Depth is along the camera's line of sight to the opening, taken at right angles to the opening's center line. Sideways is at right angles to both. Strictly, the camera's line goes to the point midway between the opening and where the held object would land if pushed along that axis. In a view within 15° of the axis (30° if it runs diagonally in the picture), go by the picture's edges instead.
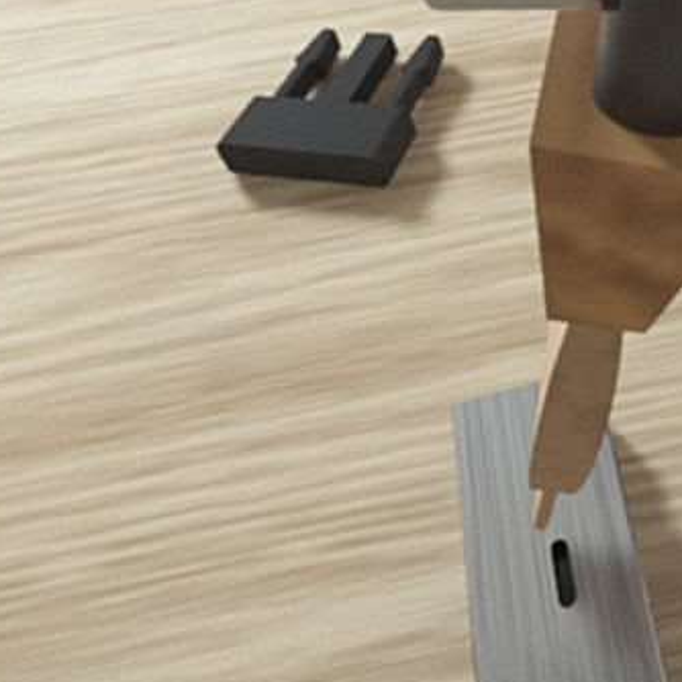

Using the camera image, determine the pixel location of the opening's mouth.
(563, 572)
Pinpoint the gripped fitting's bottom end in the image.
(543, 499)
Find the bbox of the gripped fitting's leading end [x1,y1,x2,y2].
[531, 468, 555, 532]
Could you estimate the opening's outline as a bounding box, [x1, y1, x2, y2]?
[550, 538, 576, 608]
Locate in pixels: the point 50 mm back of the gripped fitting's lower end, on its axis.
(623, 189)
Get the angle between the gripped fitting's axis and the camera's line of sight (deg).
28.7°
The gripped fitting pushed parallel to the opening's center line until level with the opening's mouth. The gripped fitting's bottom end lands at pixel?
(560, 539)
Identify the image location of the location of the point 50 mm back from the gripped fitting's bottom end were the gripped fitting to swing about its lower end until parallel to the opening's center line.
(431, 226)
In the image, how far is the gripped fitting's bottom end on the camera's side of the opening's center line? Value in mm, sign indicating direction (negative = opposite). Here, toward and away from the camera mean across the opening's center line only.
-3.8
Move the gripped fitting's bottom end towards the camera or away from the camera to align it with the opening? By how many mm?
towards, 3.8 mm
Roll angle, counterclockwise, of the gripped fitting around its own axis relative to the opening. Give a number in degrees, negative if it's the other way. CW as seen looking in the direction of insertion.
-15.4
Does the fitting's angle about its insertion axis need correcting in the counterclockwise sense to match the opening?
Yes.
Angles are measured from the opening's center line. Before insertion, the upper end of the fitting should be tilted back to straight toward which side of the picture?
Left
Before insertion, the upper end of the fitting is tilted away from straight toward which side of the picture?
Right
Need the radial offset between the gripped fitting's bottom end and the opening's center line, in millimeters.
4.0 mm
